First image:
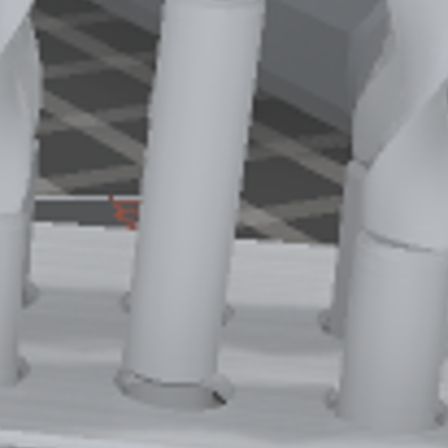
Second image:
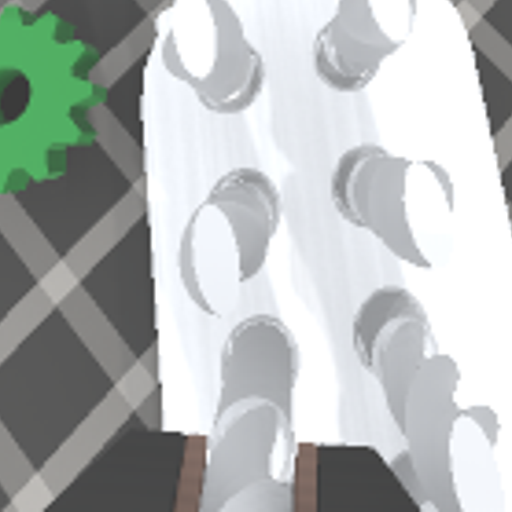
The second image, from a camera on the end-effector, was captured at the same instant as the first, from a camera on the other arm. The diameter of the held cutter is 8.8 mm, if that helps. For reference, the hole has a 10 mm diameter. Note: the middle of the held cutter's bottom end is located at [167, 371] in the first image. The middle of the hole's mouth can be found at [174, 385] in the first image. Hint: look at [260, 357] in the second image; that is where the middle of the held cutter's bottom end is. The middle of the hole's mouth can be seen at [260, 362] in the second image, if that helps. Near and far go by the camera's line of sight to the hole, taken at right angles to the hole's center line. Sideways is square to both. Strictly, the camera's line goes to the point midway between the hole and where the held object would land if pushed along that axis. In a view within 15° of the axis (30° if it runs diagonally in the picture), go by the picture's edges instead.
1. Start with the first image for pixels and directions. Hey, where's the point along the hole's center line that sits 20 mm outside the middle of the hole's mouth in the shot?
[191, 196]

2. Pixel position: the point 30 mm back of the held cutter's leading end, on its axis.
[204, 85]

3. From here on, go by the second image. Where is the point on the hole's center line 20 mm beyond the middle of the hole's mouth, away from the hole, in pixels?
[257, 396]

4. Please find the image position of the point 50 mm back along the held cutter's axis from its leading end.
[248, 487]

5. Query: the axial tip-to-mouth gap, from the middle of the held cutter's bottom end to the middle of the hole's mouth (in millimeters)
1.3 mm

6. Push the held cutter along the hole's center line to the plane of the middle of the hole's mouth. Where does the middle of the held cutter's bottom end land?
[260, 356]

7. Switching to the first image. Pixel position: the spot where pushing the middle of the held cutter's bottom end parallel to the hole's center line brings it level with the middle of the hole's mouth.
[166, 383]

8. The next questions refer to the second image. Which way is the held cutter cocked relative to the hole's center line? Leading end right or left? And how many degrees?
0°

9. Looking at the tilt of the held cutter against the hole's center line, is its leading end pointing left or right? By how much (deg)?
0°

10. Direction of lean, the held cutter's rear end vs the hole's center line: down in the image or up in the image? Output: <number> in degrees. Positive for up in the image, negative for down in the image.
-2

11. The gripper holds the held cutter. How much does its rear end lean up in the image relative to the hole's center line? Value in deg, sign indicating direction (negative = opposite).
-2
